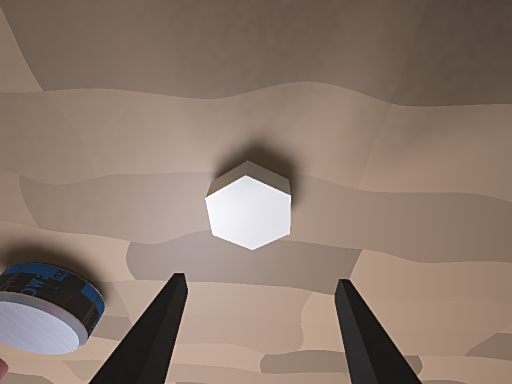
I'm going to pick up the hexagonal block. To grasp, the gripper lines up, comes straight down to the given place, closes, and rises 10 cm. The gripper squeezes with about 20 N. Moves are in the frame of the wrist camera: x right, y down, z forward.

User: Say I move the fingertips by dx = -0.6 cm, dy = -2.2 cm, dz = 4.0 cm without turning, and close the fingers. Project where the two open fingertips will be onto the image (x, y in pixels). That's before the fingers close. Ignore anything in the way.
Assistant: [193, 223] and [305, 226]

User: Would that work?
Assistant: Yes.

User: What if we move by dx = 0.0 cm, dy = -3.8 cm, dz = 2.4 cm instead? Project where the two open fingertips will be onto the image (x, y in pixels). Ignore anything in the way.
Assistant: [198, 199] and [322, 202]

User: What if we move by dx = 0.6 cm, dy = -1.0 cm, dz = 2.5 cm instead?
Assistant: [209, 247] and [332, 251]

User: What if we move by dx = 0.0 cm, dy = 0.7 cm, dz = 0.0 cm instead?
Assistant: [186, 295] and [336, 301]

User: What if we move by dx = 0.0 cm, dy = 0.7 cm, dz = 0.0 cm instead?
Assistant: [186, 296] and [336, 302]

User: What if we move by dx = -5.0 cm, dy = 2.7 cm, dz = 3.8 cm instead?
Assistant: [122, 302] and [233, 306]

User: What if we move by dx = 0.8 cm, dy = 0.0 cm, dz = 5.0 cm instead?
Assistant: [219, 254] and [324, 258]

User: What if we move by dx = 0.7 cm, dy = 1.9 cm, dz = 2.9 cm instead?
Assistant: [211, 295] and [331, 300]
